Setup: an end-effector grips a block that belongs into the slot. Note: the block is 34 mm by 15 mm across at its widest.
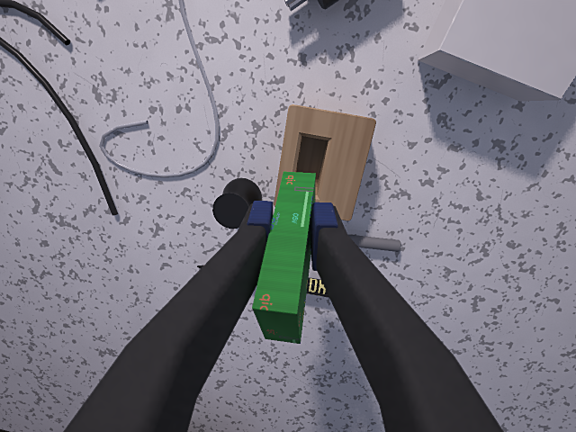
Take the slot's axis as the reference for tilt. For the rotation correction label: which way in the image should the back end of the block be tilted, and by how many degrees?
Right, 4.1°

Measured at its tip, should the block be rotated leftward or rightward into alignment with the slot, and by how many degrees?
Leftward, 4.1°

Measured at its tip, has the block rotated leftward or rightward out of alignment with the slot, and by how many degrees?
Rightward, 4.1°

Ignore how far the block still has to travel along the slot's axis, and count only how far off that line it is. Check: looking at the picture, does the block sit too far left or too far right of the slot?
Too far left

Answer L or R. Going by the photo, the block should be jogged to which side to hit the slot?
R

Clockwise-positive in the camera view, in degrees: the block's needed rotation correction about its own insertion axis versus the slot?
9.1°

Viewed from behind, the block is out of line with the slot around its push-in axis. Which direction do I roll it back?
Clockwise

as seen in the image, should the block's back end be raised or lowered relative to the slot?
it should be raised.

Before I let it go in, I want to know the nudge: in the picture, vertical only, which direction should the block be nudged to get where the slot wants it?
Up

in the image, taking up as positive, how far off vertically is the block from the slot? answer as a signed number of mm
-7.2 mm

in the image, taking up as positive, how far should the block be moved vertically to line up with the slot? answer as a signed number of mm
+7.2 mm
